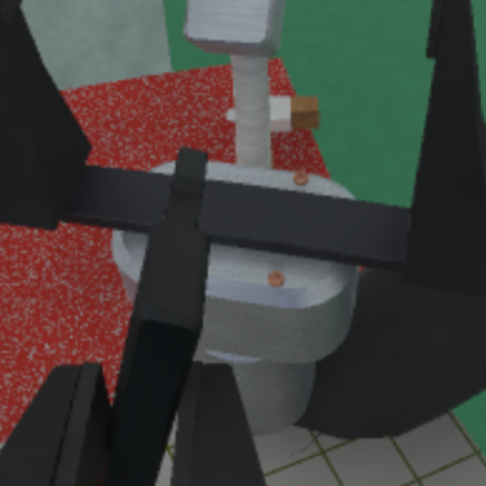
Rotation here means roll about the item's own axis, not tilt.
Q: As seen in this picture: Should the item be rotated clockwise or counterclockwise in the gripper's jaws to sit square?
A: Counterclockwise

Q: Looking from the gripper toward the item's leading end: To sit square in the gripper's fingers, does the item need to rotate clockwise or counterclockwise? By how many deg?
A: 17° counterclockwise

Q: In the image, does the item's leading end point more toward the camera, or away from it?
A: Away
